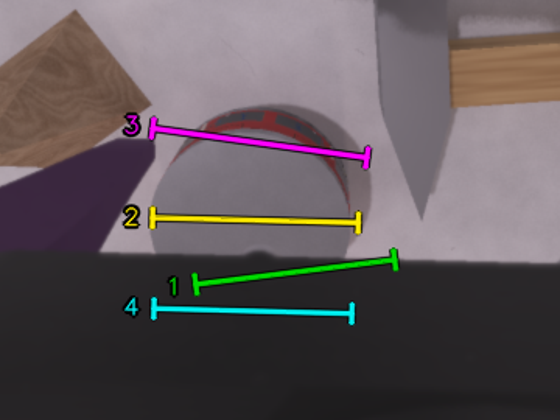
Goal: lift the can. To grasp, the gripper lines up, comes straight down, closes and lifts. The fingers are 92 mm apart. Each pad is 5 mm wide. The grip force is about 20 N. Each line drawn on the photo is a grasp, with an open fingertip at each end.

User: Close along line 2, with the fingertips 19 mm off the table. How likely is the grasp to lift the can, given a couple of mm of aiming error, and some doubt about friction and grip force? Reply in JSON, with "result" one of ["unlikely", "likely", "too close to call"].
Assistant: {"result": "likely"}
